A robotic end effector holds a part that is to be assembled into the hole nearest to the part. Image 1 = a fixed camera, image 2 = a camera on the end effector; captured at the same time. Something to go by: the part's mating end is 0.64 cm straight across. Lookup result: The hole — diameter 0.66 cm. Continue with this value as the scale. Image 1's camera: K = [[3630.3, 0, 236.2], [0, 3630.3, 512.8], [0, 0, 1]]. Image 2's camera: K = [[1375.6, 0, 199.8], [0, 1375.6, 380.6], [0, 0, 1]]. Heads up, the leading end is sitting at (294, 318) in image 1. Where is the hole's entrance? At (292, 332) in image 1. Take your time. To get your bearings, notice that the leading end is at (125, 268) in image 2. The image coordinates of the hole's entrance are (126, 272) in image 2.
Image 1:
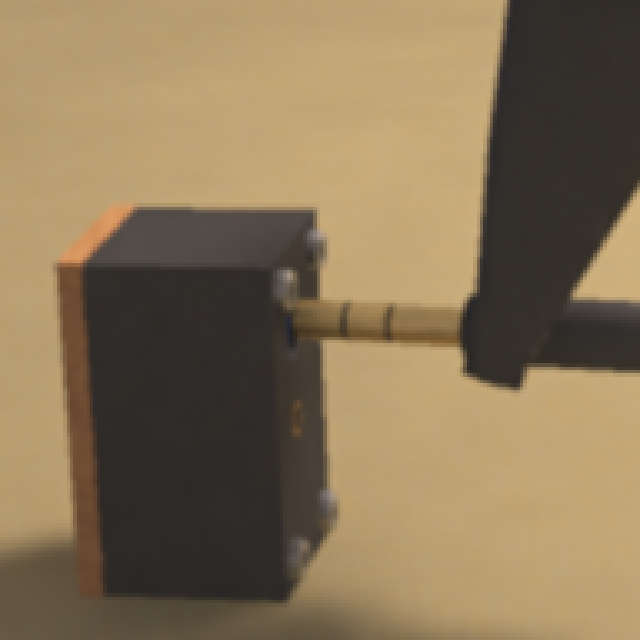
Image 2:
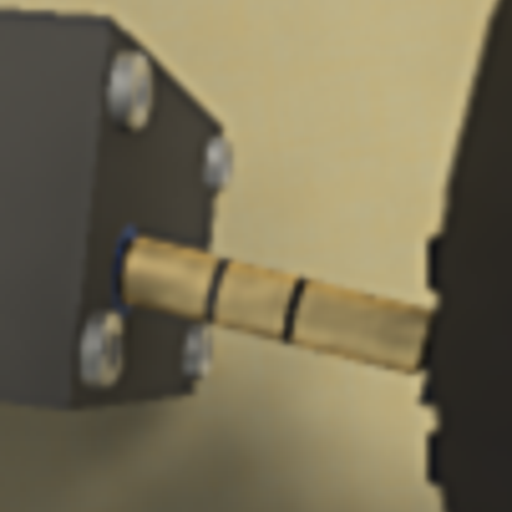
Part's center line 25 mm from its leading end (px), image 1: (440, 326)
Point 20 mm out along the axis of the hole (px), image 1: (413, 335)
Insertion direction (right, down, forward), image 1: [-0.97, -0.03, 0.24]
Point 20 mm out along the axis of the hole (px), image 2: (330, 293)
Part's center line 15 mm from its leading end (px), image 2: (276, 305)
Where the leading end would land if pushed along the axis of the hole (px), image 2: (120, 267)
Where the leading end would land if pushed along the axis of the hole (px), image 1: (292, 318)
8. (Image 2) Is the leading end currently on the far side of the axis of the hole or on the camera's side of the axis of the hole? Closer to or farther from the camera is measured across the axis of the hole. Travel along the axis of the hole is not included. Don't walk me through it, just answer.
Camera's side
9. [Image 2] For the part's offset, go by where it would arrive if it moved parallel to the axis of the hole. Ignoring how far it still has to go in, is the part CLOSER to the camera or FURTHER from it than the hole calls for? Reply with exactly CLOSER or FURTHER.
CLOSER
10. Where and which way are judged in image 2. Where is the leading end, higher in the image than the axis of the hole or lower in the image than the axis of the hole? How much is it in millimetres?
0.4 mm higher
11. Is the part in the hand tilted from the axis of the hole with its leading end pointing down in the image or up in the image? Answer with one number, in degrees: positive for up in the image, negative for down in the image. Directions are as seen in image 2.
+8
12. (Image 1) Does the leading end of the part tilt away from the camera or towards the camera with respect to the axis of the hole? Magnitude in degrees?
8° away
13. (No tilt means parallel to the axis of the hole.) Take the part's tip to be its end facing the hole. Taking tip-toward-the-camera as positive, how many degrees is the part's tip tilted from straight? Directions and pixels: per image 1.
-8 degrees
